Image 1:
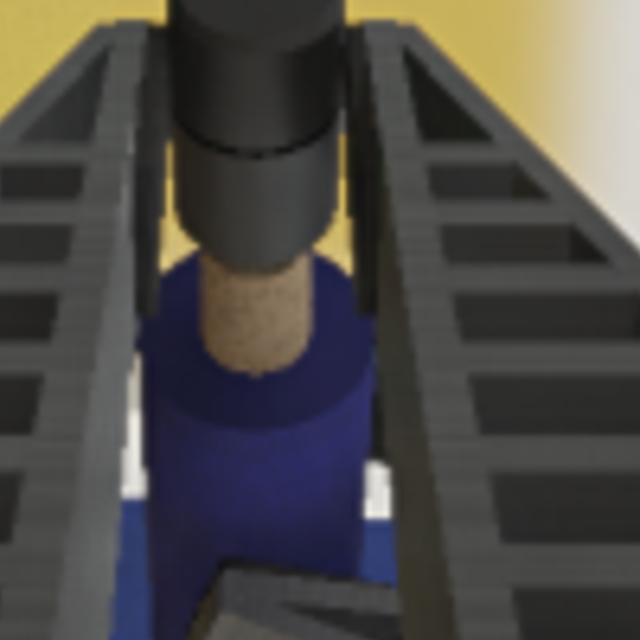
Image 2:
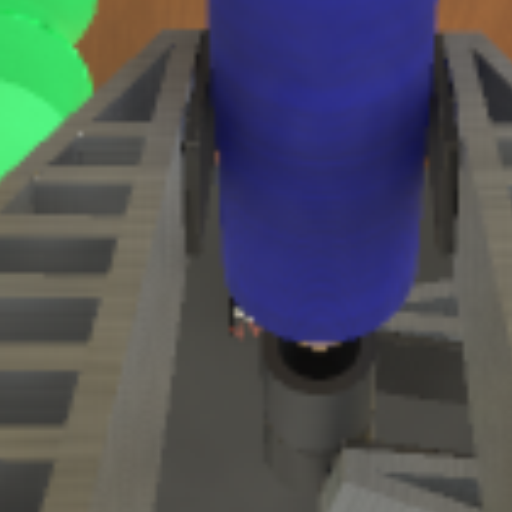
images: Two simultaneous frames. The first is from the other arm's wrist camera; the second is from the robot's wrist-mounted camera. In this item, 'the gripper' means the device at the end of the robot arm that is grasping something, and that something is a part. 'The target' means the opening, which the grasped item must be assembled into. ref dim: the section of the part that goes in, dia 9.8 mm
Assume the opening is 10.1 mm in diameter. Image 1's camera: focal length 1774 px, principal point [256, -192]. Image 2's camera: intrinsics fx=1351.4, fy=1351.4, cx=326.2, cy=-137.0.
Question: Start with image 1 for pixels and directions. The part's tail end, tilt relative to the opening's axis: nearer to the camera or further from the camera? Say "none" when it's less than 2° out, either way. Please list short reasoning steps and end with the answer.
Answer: Leading end at [255, 242]
30 mm back along its center line: [255, 457]
If it were straight, that would be at [255, 457]
The difference has a component of 0.0 px further from the camera
At about 8.97 px/mm, that's 0.0 / 8.97 = 0.0 mm
Its tail end leans asin(0.0 / 30) = 0° that way
Answer: none
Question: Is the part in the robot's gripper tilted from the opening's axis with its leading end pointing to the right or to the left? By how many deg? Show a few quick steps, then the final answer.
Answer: Leading end at [255, 242]
30 mm back along its center line: [255, 457]
If it were straight, that would be at [255, 457]
The difference has a component of 0.0 px to the right
At about 10.37 px/mm, that's 0.0 / 10.37 = 0.0 mm
Its tail end leans asin(0.0 / 30) = 0° that way
Answer: 0°
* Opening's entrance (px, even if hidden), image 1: [255, 202]
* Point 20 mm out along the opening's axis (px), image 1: [255, 355]
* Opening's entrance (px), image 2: [319, 341]
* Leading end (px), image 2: [319, 317]
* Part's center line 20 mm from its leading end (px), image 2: [320, 207]
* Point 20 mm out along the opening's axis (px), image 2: [320, 236]
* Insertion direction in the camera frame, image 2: [-0.01, 0.80, 0.60]
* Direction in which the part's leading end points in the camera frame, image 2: [-0.01, 0.80, 0.60]
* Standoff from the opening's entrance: 5.0 mm
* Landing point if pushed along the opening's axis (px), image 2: [319, 341]
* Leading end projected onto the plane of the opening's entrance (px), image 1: [255, 202]
